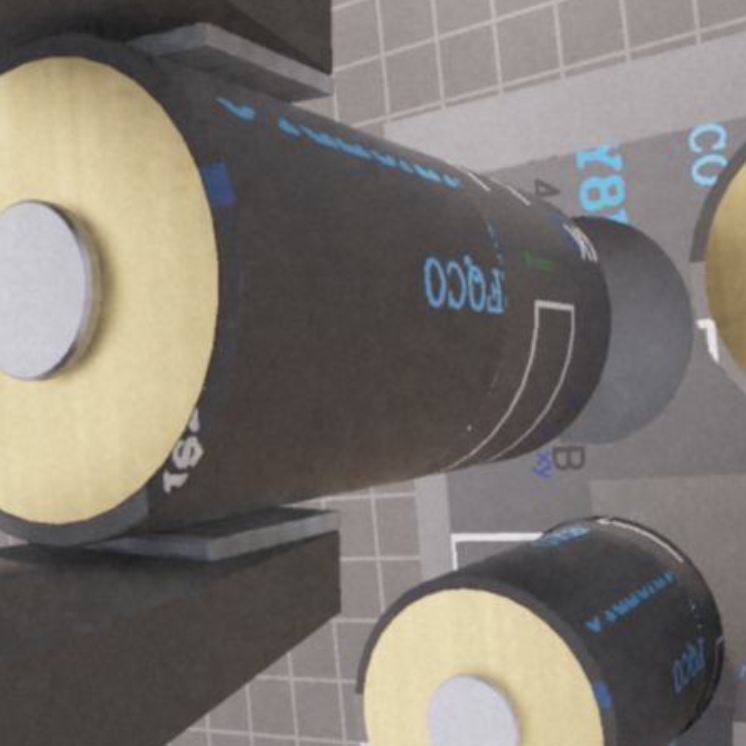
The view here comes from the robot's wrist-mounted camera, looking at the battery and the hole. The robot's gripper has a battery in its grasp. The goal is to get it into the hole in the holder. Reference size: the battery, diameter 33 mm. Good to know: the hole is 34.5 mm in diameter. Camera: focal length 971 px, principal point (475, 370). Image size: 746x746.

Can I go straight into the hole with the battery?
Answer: Yes. It's lined up and straight, so guide it straight in.
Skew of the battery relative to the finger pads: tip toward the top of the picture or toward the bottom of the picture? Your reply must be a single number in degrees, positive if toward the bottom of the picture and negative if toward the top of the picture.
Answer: 0
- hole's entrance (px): (579, 331)
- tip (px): (481, 323)
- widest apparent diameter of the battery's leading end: 275 px
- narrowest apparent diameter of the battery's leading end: 243 px
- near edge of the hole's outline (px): (693, 339)
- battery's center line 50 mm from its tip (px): (170, 300)
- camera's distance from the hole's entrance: 14.6 cm
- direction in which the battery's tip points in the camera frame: [0.47, -0.01, 0.88]
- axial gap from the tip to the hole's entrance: 32.5 mm
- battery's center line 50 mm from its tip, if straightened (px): (169, 301)
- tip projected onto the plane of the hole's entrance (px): (582, 331)
